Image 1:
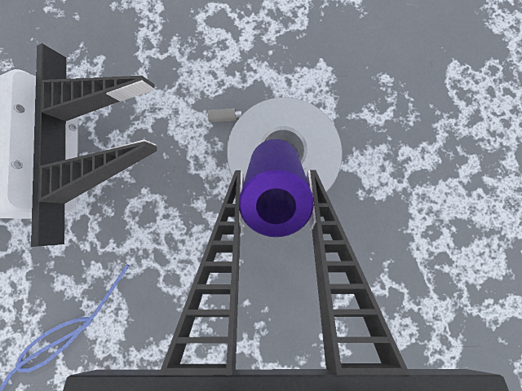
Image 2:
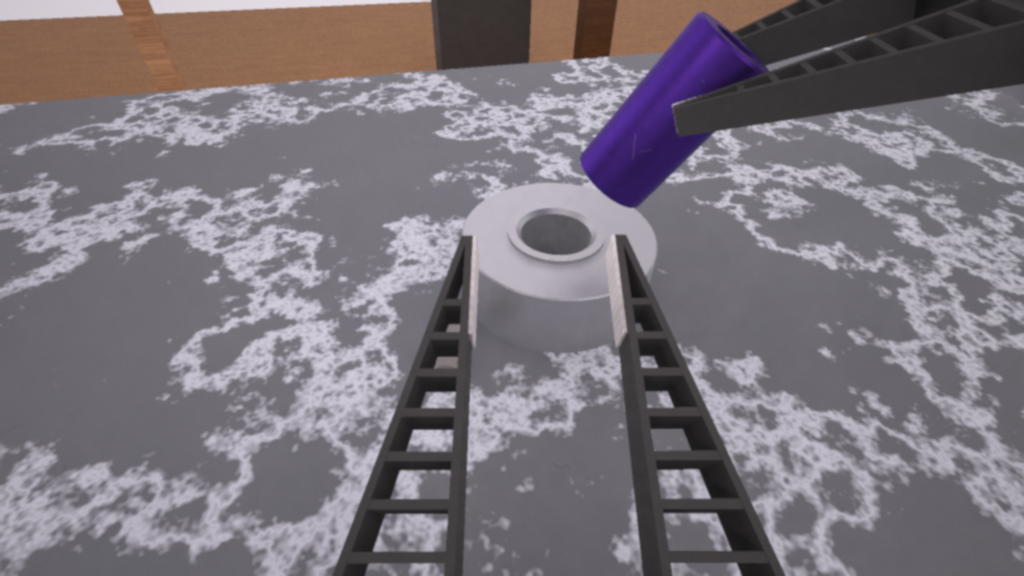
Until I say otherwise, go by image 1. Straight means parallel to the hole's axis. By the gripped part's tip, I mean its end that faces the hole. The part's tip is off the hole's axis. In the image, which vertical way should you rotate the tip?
Down
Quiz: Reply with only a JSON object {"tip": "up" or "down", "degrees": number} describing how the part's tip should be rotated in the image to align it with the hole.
{"tip": "down", "degrees": 31}
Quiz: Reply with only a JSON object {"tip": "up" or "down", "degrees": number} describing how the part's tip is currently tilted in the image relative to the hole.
{"tip": "up", "degrees": 31}
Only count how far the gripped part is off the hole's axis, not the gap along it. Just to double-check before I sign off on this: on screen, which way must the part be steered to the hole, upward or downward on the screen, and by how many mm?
Upward, 18.3 mm
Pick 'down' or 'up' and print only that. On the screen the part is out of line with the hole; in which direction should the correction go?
up
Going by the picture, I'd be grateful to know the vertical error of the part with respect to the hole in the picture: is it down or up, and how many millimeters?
Down, 18.3 mm
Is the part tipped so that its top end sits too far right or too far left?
left
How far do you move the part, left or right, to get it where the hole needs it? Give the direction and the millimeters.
8.0 mm right
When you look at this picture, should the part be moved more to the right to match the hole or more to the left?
right
